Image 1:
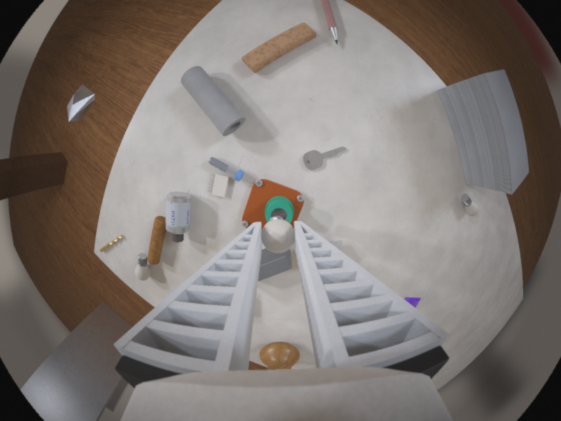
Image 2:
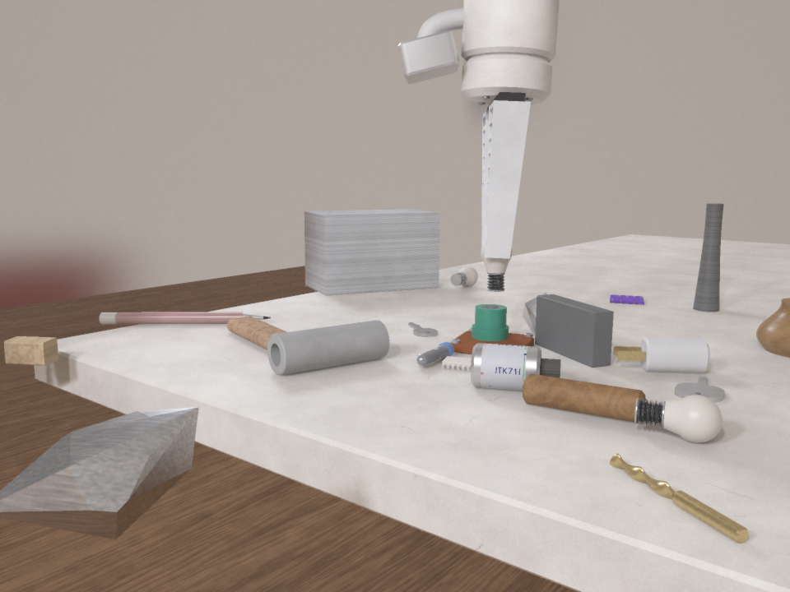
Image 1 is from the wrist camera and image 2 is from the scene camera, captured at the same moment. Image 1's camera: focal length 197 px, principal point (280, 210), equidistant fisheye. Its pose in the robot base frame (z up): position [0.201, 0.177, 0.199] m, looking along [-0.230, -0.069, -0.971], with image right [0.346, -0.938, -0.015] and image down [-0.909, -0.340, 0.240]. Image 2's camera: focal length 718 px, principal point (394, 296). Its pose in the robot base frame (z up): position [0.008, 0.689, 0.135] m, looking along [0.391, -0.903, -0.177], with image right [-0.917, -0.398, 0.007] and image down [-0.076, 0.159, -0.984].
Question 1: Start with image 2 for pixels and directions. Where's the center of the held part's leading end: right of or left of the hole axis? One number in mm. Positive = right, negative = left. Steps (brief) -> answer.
Leading end at (495, 290), hole at (491, 306)
Gap along the axis ≈ 12.8 mm
Pushed straight in, it lands at (495, 307)
Its miss has a component of 4.2 px right
Scale that way ≈ 1.32 px/mm
Offset = 4.2 / 1.32 = 3.2 mm
Answer: +3.2
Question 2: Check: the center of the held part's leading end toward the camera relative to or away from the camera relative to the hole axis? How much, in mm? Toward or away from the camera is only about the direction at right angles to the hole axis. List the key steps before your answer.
Image 2: leading end at (495, 290), hole at (491, 306)
Image 1: leading end at (276, 223), hole at (278, 216)
Let g be the gap along the axis, d the offset away from image 2's camera, and s the offset to the right in image 2
s ≈ 3.2 mm
In image 2 it looks 12.4 mm out along the axis: 0.98 g + 0.19 d = 12.4
In image 1 it looks -1.3 mm across the axis (right is positive): 1.0 d = -1.3
Solving: g = 12.9 mm, d = -1.3 mm
Answer: Toward, 1.3 mm
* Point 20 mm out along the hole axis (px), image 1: (278, 222)
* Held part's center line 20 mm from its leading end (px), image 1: (277, 231)
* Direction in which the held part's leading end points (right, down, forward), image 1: [-0.05, -0.23, 0.97]
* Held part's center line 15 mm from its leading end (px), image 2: (496, 271)
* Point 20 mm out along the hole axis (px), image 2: (491, 281)
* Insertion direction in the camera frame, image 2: [-0.01, 0.98, 0.18]
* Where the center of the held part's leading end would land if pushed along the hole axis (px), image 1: (277, 219)
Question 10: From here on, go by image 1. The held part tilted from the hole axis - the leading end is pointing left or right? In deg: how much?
Left, 4 degrees
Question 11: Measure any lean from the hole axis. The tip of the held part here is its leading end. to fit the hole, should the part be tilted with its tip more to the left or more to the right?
right
